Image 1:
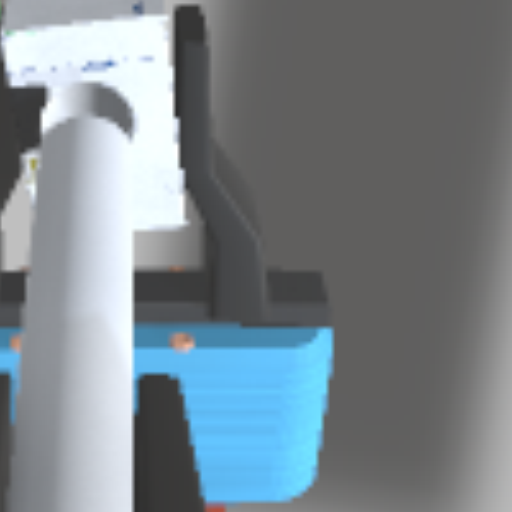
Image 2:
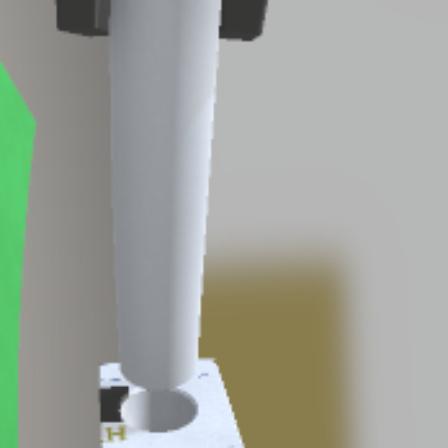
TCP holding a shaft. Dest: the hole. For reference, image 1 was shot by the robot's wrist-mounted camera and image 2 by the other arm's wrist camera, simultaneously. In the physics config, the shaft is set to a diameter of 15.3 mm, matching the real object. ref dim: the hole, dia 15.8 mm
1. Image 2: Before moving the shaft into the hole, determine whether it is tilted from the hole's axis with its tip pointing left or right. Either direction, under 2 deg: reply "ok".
ok

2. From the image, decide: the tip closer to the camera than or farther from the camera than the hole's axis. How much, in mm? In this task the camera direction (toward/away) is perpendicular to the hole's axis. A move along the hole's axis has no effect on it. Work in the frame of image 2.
0.0 mm

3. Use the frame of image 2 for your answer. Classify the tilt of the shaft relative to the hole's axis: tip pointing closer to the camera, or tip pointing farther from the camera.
Farther

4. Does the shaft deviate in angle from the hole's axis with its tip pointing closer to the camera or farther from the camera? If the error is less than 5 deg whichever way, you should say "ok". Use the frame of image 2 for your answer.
Farther
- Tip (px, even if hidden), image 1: (85, 149)
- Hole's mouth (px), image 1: (86, 124)
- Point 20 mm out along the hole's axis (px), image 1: (84, 180)
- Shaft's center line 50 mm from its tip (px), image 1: (75, 362)
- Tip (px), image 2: (158, 369)
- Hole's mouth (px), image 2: (157, 407)
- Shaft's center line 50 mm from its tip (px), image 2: (161, 120)
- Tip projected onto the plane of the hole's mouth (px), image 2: (158, 407)
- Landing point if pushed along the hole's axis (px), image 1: (86, 124)

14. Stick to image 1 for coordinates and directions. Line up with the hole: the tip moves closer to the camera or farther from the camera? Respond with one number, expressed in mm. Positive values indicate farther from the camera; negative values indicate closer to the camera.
0.0

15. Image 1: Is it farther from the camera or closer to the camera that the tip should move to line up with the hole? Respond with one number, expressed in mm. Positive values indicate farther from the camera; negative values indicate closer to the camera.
0.0
